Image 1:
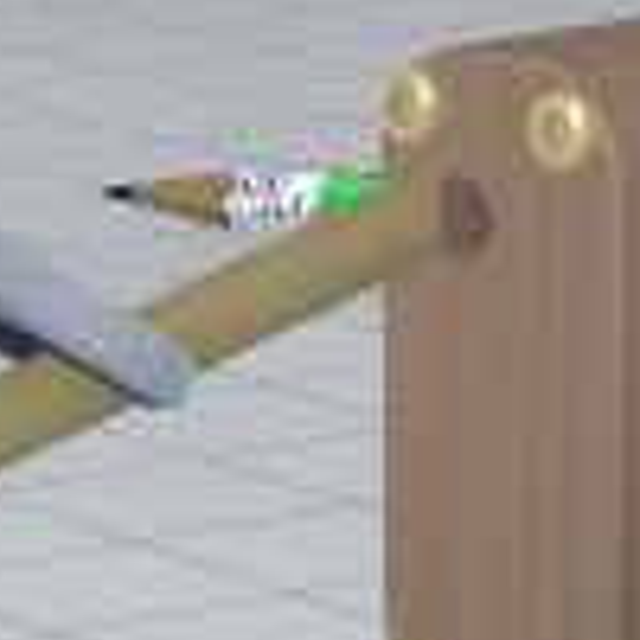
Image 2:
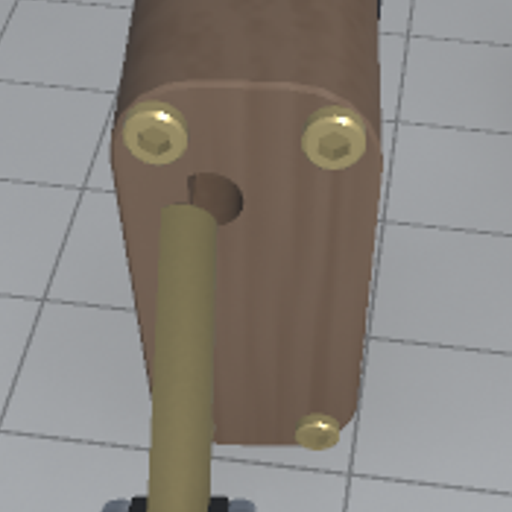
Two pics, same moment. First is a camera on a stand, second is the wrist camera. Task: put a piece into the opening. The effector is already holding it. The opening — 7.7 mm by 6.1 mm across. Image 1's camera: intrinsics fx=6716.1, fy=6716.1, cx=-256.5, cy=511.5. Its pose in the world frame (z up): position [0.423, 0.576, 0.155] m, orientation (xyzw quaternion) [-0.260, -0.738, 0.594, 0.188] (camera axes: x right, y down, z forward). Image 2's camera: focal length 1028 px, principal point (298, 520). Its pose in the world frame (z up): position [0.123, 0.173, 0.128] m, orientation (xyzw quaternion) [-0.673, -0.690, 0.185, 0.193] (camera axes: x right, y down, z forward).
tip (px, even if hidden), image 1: (411, 221)
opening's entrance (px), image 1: (460, 219)
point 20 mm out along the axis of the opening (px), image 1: (285, 251)
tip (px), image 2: (183, 221)
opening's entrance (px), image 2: (209, 200)
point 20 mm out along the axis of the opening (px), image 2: (196, 338)
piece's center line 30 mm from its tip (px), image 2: (174, 477)
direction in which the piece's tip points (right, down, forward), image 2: [0.00, -0.95, 0.32]
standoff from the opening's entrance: 3.4 mm
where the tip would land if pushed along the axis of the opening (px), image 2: (186, 200)
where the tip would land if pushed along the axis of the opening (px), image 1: (440, 216)

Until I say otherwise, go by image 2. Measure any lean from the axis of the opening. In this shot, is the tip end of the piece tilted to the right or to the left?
It's tilted to the left.

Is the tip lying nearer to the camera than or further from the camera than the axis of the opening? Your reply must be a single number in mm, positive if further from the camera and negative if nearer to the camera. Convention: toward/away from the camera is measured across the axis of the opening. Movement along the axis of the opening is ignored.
0.4

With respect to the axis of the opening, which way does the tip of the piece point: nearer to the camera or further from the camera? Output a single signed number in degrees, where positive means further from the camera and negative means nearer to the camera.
-11.8

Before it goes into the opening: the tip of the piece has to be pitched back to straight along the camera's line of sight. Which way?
Away from the lens

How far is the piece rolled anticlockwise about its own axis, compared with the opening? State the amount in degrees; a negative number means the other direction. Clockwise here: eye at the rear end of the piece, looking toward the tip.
0.9

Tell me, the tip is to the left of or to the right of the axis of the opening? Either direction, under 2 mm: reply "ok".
left

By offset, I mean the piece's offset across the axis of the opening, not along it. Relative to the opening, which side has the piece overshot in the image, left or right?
Left
